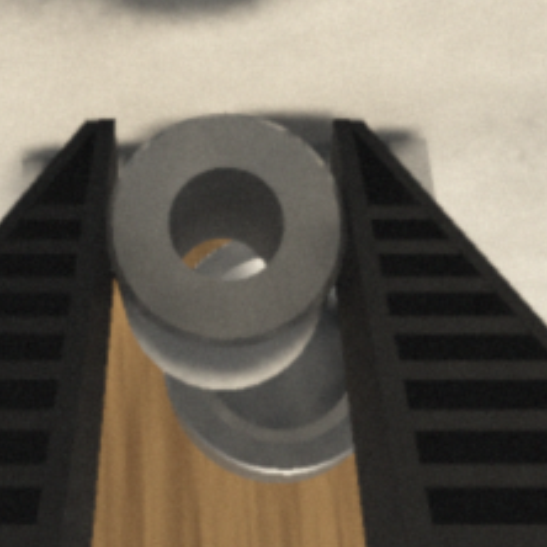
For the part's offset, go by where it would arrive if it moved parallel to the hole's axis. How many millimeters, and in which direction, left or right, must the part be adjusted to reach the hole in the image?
8.9 mm, right
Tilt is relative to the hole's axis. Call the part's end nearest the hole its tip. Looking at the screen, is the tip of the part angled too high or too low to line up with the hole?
Too high
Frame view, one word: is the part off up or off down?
down
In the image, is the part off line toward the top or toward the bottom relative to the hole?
Toward the bottom
